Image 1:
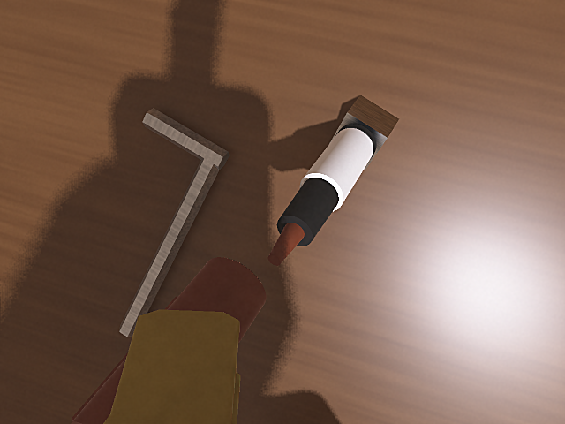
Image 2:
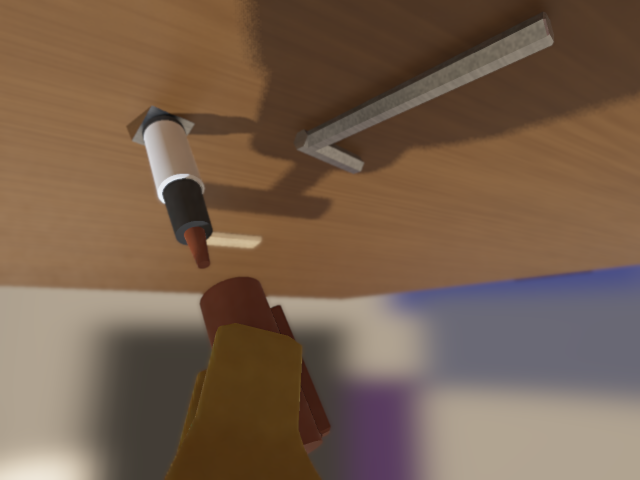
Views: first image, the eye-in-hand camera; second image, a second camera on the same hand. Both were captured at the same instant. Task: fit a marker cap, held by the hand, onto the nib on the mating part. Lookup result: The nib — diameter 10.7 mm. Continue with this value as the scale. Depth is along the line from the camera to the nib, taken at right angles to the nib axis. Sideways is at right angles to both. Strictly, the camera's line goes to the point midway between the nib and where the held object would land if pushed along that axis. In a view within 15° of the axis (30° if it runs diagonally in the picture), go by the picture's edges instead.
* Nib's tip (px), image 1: (274, 260)
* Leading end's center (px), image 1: (235, 283)
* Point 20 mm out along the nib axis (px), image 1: (226, 328)
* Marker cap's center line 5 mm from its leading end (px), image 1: (223, 299)
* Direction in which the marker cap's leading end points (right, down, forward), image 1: [0.45, -0.58, 0.68]
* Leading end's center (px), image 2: (231, 294)
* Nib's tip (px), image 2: (204, 265)
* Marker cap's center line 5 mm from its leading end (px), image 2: (237, 312)
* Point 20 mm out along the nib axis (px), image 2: (225, 335)
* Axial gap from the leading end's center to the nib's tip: 9.7 mm
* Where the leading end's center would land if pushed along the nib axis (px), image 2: (220, 263)
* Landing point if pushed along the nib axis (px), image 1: (257, 253)
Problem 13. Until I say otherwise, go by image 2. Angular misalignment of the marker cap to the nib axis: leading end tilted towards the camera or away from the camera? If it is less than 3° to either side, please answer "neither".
neither
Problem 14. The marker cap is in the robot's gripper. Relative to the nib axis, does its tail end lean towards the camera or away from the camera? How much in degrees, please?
0°
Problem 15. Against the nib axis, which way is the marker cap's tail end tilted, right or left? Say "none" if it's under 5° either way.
none
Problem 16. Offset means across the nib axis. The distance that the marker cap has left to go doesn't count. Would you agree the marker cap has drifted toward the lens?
No
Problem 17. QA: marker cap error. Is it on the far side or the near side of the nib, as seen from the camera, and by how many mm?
Far side, 1.6 mm
